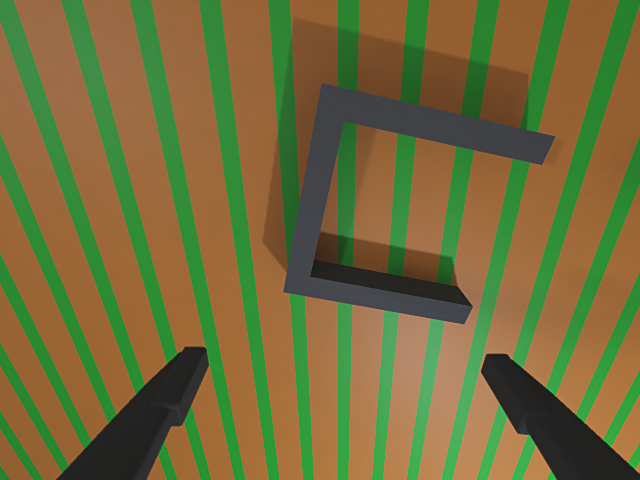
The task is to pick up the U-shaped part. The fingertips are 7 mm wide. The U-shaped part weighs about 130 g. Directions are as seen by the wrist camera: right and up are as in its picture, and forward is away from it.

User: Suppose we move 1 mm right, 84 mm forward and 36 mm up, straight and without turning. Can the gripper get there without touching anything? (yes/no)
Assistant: yes

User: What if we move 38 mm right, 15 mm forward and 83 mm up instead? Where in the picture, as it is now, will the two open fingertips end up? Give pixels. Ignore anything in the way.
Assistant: (313, 142) and (555, 147)

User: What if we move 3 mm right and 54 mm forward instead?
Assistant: (250, 318) and (434, 322)

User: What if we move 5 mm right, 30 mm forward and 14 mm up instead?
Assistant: (243, 300) and (459, 305)

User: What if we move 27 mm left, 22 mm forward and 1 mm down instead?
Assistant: (164, 339) and (392, 344)
